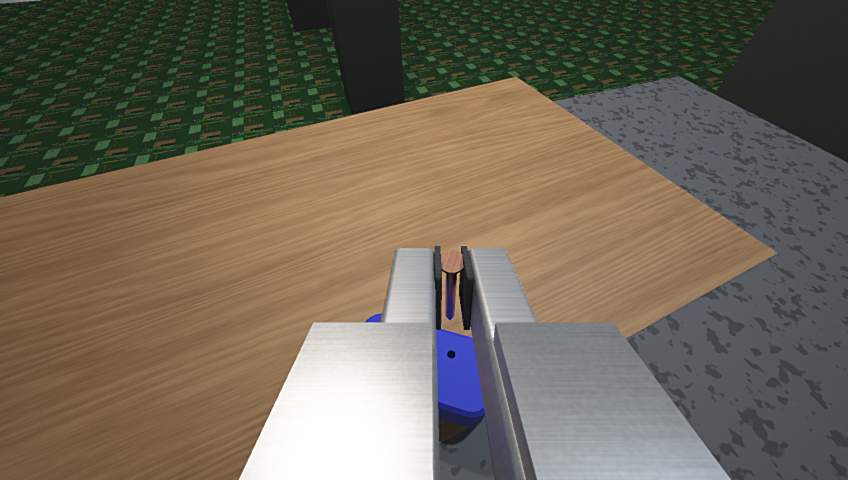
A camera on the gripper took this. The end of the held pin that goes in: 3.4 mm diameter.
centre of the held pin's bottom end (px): (449, 319)
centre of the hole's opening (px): (451, 354)
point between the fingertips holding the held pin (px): (449, 270)
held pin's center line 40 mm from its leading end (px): (451, 267)
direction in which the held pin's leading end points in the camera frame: [0.04, 0.58, 0.81]
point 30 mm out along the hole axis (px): (454, 326)
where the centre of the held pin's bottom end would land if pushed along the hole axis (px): (446, 356)
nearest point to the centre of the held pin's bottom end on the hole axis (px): (455, 317)
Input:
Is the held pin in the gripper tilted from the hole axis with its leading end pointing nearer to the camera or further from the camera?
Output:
further
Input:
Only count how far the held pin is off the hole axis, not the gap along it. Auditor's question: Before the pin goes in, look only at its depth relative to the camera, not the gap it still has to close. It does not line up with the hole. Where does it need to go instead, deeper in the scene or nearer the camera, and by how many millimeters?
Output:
Deeper in the scene, 1.3 mm
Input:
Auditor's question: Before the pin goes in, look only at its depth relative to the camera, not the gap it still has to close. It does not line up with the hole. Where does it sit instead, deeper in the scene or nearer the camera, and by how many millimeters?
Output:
Nearer the camera, 1.3 mm
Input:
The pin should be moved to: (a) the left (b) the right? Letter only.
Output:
b
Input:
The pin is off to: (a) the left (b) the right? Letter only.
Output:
a
